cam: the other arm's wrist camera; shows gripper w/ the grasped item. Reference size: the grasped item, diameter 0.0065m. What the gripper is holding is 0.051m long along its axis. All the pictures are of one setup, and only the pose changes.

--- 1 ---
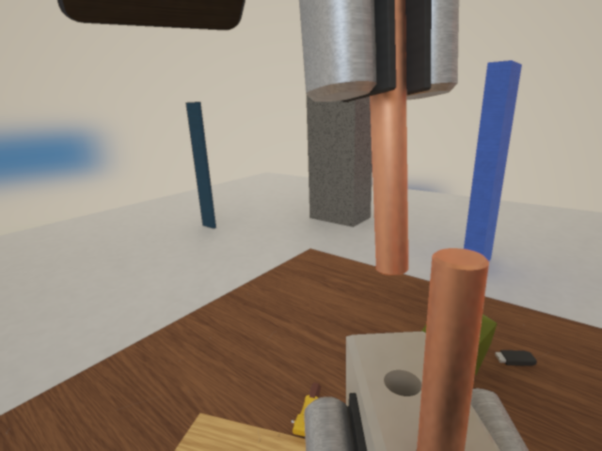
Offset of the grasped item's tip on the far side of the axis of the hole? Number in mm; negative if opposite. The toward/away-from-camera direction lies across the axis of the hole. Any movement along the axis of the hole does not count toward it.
6.7
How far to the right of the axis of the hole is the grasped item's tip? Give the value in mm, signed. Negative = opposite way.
-3.1
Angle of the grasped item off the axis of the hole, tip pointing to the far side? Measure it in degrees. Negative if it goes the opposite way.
-3
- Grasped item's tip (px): (392, 270)
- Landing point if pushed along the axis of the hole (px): (388, 358)
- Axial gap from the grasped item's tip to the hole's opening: 21.4 mm

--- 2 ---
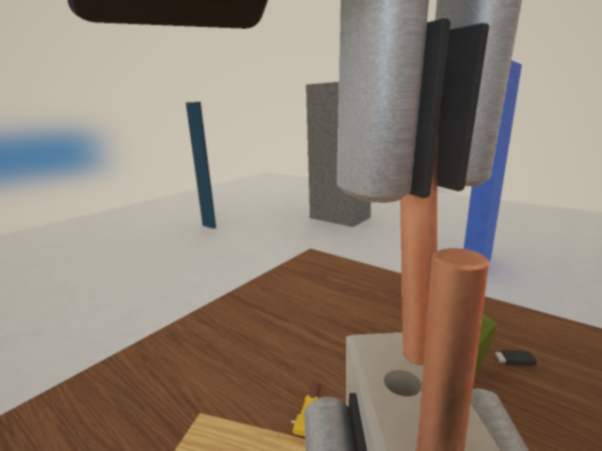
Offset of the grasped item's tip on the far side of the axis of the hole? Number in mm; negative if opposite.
1.7
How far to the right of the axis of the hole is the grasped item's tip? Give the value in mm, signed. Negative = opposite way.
3.0
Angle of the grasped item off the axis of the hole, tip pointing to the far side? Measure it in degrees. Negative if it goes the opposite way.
-5
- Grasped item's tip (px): (420, 356)
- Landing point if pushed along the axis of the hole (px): (418, 379)
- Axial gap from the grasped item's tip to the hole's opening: 5.5 mm
